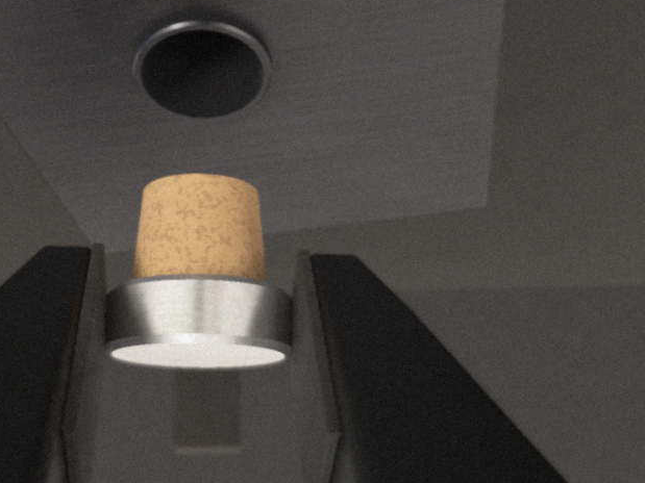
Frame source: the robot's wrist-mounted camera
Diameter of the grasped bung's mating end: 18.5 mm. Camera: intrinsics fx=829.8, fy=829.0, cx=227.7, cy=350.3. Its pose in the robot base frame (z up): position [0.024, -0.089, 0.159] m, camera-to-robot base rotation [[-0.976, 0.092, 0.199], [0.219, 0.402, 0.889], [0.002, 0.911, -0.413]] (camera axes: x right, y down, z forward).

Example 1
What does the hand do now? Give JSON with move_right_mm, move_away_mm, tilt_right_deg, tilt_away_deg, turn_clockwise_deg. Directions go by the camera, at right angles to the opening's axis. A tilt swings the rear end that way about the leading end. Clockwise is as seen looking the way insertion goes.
{"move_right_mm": 0.0, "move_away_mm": 0.2, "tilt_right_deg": 0, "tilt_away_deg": -16, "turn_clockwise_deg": 0}

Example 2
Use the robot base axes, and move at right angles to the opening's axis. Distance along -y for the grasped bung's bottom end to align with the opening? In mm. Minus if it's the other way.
-0.2

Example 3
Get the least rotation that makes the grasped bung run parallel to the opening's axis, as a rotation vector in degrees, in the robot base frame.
[15, -4, 0]

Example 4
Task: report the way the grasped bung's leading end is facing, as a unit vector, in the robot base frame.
[-0.07, -0.27, -0.96]

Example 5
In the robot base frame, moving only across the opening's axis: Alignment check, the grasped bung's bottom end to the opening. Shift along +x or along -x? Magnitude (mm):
+x, 0.1 mm

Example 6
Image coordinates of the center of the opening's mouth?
(202, 76)

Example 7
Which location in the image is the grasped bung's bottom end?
(200, 194)

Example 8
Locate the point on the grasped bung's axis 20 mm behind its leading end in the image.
(198, 332)

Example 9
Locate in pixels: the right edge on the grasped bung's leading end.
(257, 195)

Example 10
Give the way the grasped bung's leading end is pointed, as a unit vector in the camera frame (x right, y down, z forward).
[0.01, -0.99, 0.15]

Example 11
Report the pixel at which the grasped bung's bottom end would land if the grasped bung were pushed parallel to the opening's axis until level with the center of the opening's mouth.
(202, 75)

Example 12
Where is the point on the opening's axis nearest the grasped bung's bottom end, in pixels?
(200, 194)

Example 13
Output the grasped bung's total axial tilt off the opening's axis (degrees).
16 degrees
